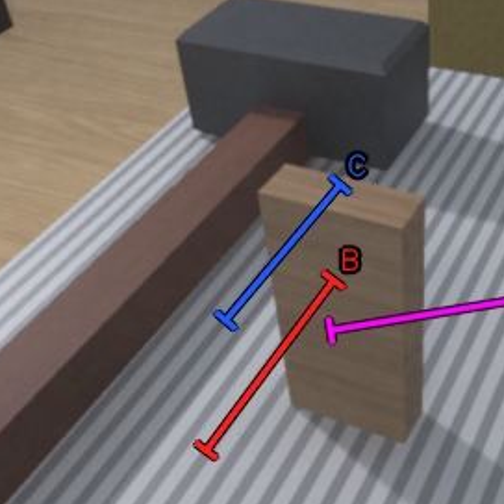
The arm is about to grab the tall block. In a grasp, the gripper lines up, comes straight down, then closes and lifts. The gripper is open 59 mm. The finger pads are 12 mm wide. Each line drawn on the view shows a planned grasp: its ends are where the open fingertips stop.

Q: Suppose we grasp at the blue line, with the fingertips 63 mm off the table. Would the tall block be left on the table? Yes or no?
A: No
